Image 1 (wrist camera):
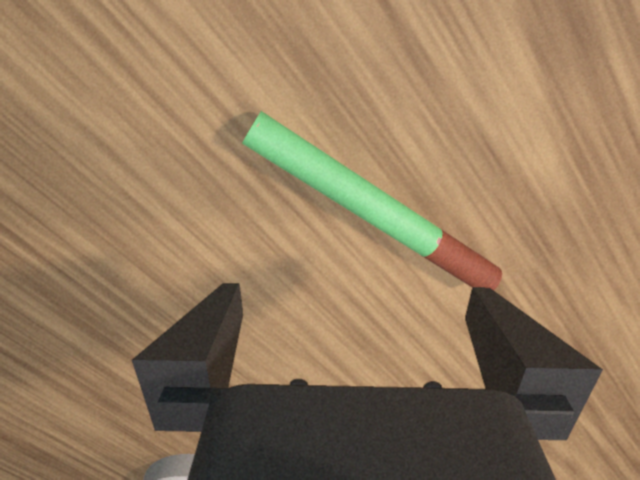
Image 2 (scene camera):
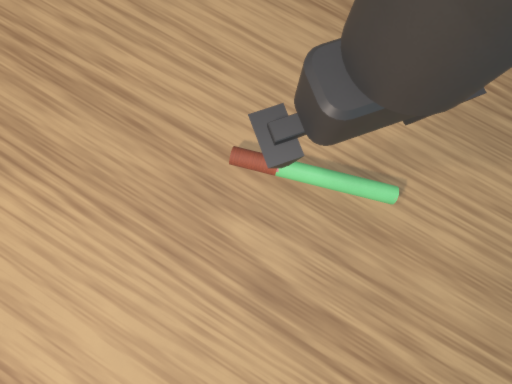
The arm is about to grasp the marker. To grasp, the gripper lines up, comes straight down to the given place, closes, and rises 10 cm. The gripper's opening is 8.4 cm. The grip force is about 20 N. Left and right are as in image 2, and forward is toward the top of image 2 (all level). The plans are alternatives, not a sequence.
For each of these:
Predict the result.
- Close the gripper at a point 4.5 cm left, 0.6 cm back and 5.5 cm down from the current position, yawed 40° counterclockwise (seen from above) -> It's held firmly, and lifts cleanly.
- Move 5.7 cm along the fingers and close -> A finger hits the marker on the way in.
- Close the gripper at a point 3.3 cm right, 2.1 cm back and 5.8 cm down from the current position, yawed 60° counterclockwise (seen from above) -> It's held firmly, and lifts cleanly.
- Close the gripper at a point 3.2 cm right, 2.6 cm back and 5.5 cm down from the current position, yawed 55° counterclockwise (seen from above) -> It's held firmly, and lifts cleanly.
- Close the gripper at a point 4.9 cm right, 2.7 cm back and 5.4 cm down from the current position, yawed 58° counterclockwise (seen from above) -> It's held firmly, and lifts cleanly.
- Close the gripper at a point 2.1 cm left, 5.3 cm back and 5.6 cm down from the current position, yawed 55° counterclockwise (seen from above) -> A finger hits the marker on the way in.
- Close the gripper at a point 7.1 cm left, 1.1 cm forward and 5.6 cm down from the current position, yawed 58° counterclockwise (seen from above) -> It's held firmly, and lifts cleanly.
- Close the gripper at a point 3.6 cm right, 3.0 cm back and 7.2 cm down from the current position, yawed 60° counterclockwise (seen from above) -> A finger hits the table on the way in.
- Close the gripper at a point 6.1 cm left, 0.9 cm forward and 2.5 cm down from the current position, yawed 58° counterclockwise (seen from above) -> The fingers miss it, and close on air.
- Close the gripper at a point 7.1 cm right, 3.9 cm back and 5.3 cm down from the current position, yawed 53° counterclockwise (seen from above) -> The fingers miss it, and close on air.
